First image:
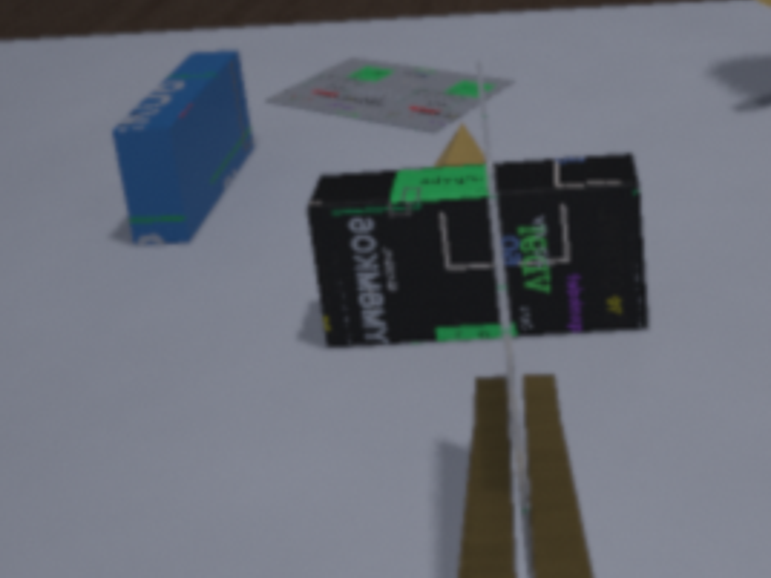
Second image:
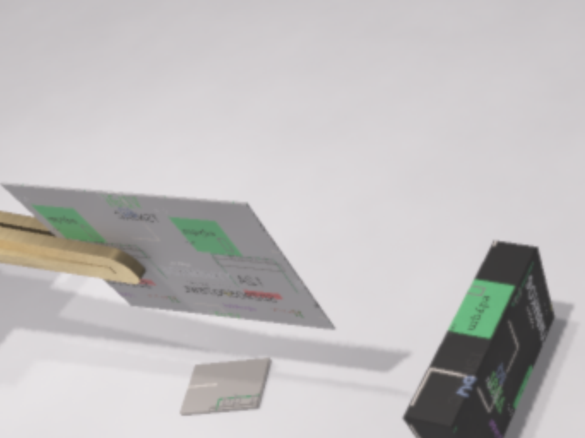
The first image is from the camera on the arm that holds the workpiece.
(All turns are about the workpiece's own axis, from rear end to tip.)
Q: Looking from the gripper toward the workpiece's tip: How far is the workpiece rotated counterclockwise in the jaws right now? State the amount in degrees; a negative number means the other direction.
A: 2
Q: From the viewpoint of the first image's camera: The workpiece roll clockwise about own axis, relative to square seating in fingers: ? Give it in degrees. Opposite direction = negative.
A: -2
